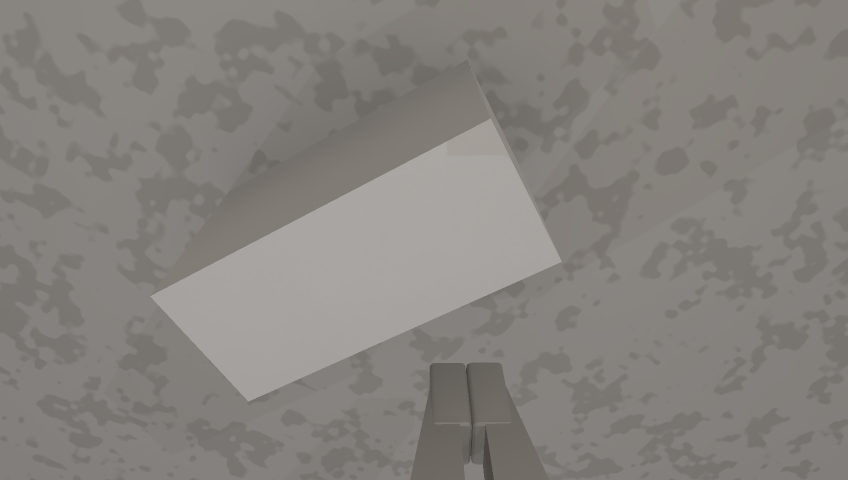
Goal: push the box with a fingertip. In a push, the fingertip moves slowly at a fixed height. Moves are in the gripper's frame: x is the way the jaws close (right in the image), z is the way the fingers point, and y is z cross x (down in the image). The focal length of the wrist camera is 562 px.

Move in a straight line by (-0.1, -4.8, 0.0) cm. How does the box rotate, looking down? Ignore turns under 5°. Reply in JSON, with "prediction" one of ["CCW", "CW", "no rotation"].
{"prediction": "CCW"}
